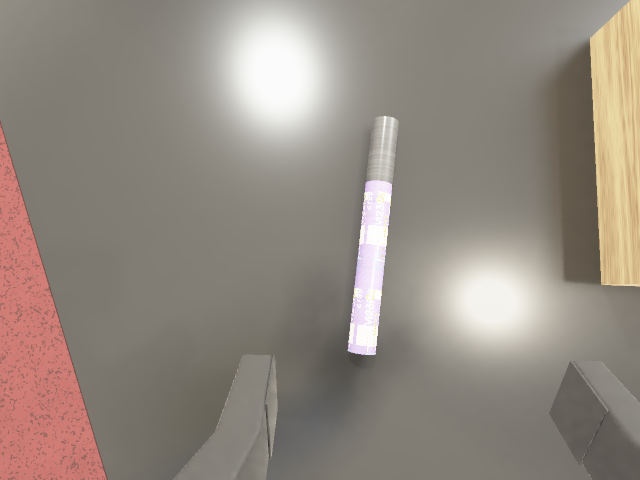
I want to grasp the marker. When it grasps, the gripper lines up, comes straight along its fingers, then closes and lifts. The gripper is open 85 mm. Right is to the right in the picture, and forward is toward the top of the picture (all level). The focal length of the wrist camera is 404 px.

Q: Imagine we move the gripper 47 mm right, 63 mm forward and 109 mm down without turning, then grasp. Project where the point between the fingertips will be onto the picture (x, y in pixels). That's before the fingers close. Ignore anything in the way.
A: (449, 231)

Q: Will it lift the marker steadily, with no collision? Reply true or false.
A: false

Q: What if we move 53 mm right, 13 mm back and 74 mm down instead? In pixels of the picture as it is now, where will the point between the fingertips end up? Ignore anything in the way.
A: (492, 378)

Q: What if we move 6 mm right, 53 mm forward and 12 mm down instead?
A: (421, 218)

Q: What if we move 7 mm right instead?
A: (441, 385)

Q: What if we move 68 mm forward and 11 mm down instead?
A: (402, 177)
